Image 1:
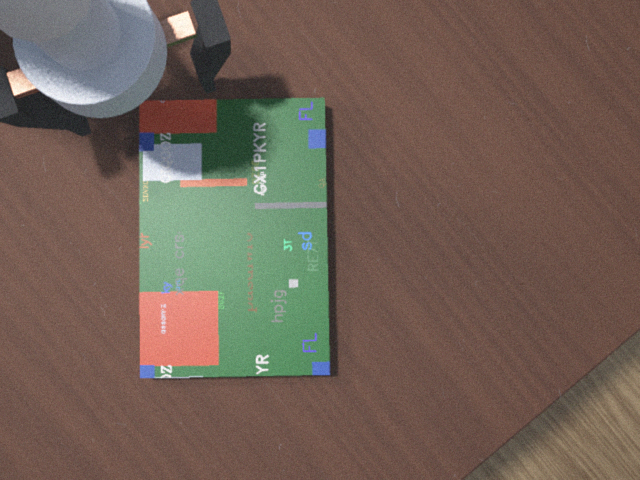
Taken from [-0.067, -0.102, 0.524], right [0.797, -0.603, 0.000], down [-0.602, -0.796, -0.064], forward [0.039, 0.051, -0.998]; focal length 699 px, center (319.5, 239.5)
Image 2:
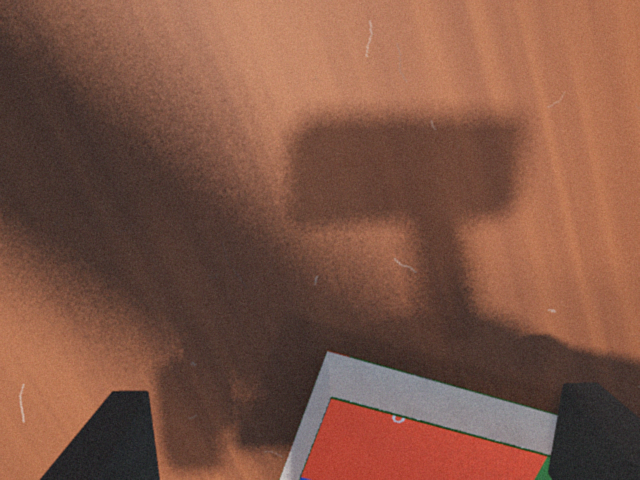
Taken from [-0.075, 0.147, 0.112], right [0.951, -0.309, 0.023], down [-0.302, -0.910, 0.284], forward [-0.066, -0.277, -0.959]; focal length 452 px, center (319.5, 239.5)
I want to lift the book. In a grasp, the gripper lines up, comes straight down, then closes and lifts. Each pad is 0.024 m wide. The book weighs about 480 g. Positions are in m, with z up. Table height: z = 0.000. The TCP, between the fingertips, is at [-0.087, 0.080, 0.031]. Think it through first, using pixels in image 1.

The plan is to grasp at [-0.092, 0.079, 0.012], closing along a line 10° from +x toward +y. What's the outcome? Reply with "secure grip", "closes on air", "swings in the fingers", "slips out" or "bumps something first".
Open fingertips: [105, 152] and [184, 67]
Their height above the table: 0.012 m
Way in: clear.
The fingers overlap it by 0.010 m from their tips.
They meet a corner or a slope.
That's too steep for friction to hold.
Answer: slips out
